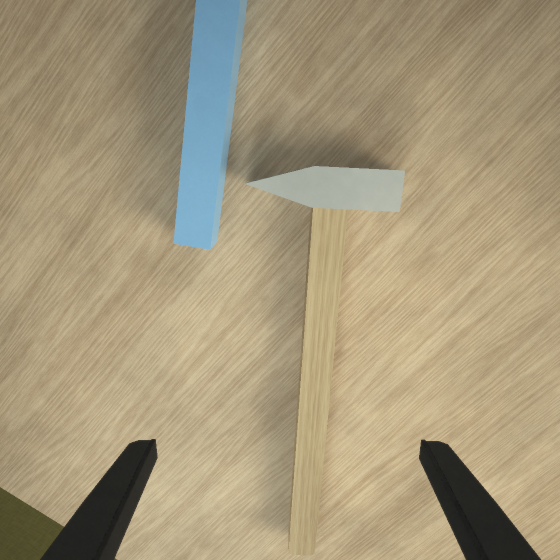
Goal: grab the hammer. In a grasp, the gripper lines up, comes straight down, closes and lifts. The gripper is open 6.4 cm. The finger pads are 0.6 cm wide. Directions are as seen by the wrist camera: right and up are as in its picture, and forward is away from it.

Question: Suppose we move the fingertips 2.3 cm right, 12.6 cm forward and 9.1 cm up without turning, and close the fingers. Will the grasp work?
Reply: No.

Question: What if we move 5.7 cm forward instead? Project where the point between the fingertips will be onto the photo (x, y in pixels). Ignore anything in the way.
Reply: (284, 385)

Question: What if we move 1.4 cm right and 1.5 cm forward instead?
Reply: (336, 424)

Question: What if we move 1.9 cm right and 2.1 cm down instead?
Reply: (367, 533)

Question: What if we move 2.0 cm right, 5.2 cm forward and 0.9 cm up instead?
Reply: (338, 364)

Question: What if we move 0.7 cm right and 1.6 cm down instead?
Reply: (317, 513)

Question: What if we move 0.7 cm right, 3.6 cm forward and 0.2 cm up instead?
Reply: (306, 397)

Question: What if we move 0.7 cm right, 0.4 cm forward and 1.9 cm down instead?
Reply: (314, 516)
